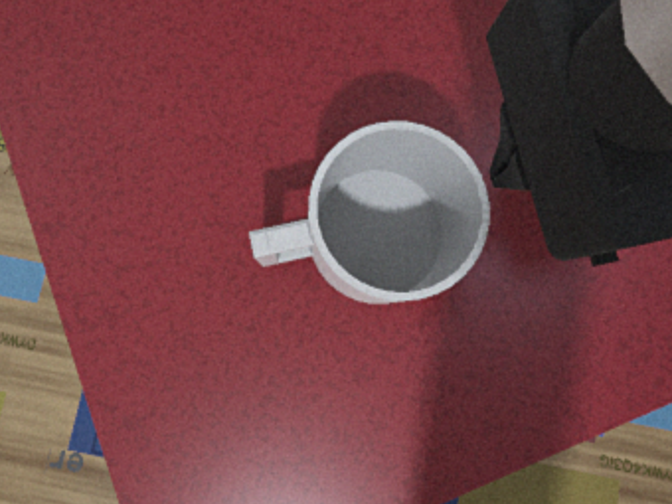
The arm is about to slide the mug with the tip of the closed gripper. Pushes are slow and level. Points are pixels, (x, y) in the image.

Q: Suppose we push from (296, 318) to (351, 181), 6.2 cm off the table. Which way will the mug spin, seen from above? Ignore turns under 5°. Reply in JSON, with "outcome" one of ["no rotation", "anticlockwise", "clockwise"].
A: {"outcome": "clockwise"}
